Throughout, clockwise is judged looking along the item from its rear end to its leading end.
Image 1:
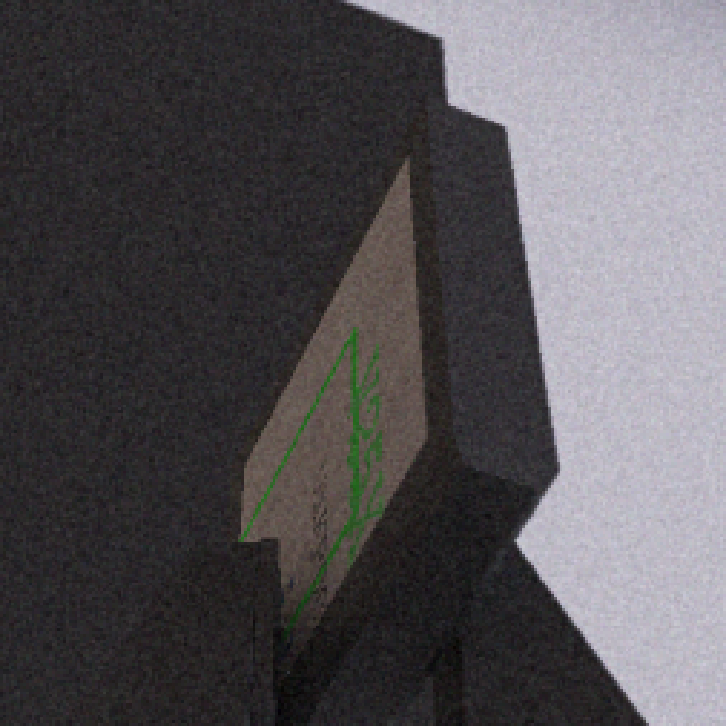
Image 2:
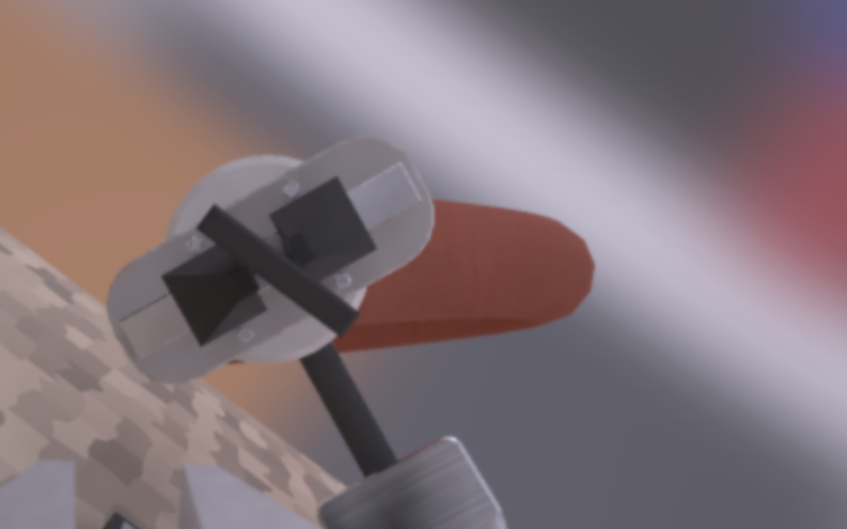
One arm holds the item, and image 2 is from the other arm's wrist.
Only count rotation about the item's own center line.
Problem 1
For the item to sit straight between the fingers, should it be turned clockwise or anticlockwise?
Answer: Anticlockwise
